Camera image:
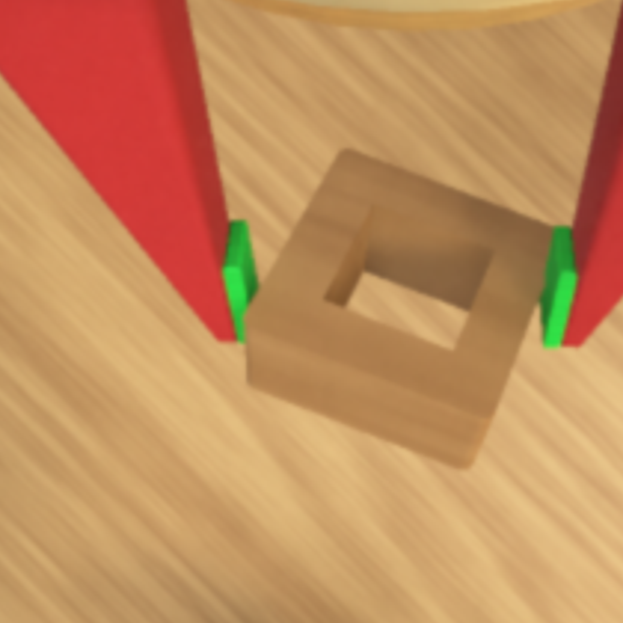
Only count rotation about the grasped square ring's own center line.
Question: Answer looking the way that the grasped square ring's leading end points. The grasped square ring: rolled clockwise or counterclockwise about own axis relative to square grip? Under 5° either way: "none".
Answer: clockwise
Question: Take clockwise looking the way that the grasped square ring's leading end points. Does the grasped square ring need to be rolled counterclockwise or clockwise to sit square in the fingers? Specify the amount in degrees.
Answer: 20° counterclockwise
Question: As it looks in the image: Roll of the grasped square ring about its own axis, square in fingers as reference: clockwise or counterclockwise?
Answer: clockwise
